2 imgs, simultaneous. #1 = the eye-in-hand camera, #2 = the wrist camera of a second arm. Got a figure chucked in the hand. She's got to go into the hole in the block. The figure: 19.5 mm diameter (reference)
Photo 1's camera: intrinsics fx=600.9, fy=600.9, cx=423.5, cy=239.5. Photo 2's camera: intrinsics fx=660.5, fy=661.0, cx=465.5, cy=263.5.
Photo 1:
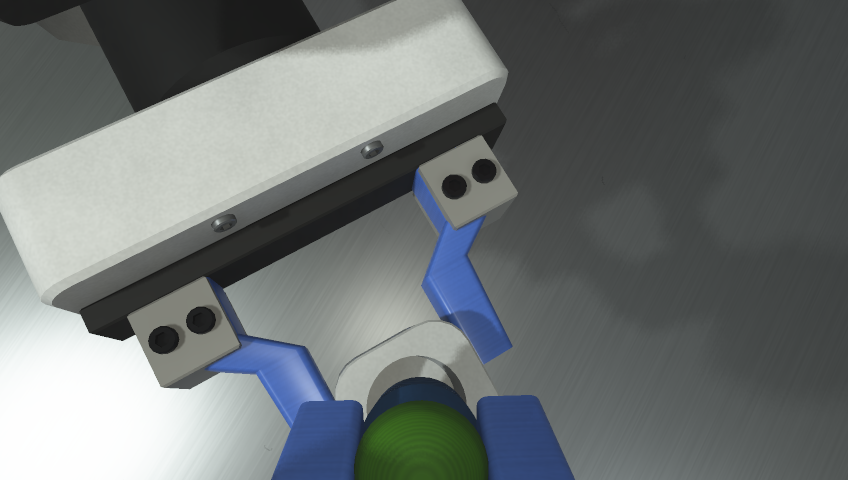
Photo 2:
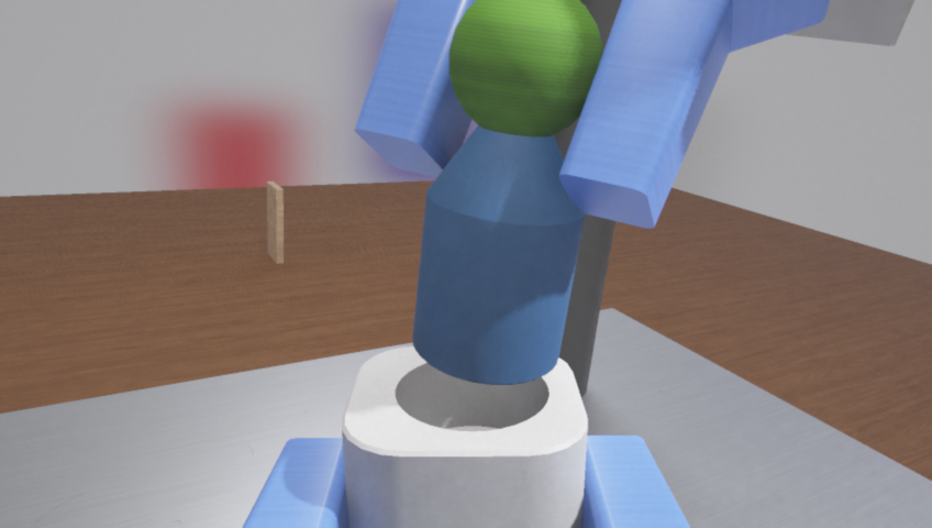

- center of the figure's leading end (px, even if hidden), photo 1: (420,429)
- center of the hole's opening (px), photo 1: (417,407)
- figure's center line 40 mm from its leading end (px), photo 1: (421,474)
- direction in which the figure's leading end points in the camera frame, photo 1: [-0.01, 0.17, 0.99]
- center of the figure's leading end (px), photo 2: (485,348)
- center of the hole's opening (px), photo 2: (472,389)
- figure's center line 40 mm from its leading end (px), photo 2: (529,32)
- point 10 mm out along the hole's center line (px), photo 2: (472,318)
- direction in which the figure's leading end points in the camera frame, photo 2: [-0.12, 0.93, 0.35]
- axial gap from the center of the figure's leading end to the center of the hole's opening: 4.3 mm
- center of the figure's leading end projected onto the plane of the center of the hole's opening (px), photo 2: (484,377)
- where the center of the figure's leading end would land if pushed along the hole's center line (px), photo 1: (417,426)
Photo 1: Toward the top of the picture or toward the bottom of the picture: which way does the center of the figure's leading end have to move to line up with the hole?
up
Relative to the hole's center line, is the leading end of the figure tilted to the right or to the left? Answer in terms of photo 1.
right
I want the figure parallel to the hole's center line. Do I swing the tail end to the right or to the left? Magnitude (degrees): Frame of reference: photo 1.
right, 7 degrees
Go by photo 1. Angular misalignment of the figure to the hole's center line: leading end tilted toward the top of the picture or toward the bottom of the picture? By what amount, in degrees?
up, 1 degree
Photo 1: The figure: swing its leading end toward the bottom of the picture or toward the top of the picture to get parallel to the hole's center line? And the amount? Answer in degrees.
down, 1 degree
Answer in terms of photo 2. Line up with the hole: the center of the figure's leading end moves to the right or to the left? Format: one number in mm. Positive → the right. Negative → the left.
-1.7
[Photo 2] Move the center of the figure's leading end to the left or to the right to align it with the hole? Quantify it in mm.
left, 1.7 mm
